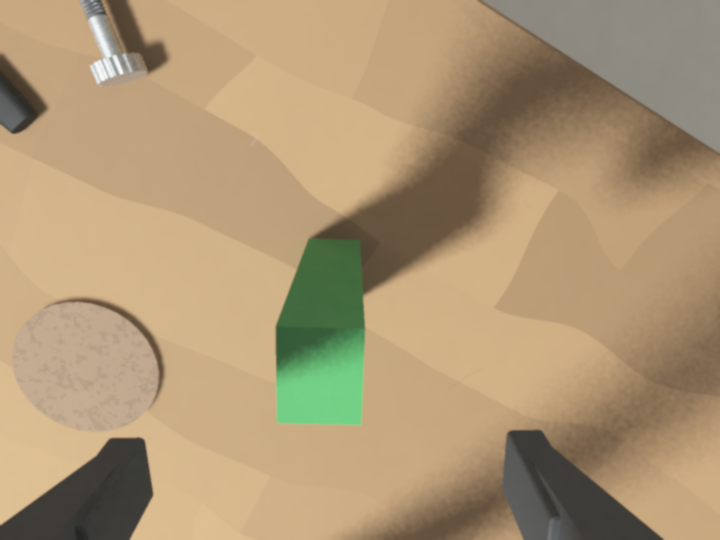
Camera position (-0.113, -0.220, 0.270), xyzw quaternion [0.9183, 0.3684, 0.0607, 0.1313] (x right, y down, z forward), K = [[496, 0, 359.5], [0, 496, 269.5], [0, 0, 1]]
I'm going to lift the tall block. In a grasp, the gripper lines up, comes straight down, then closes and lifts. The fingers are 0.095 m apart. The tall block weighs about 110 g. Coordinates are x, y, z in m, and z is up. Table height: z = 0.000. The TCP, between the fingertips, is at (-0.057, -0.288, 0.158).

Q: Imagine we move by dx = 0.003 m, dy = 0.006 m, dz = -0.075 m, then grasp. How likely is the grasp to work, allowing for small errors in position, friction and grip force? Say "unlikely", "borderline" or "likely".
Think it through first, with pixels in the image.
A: Open fingertips: (235, 340) and (466, 336)
Their height above the table: 0.083 m
Way in: clear.
The fingers overlap it by 0.041 m from their tips.
Width at the pads: 0.031 m
Once gripped, the pads press on it head-on.
Weight: about 110 g
Center of mass: (328, 309), 0.005 m horizontally from the middle of where it's gripped
The pads can hold that.
Answer: likely
